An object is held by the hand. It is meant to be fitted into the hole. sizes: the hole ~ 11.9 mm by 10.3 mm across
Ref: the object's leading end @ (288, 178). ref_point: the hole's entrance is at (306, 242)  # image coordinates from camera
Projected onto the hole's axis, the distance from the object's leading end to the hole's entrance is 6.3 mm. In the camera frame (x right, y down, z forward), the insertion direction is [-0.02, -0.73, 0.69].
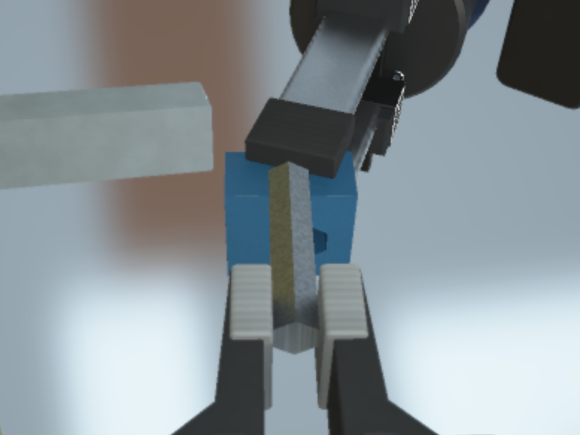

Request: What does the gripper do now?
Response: Shift the object 3.4 mm right and 26.9 mm farther from the camera. Then push it straight in.
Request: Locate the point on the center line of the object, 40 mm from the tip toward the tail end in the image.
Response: (294, 318)
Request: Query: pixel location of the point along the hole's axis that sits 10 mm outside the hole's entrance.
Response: (309, 270)
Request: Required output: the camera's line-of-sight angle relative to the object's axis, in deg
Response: 41°
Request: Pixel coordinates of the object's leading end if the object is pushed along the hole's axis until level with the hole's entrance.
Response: (287, 161)
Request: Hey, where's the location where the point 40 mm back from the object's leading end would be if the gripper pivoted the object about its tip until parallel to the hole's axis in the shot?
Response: (296, 315)
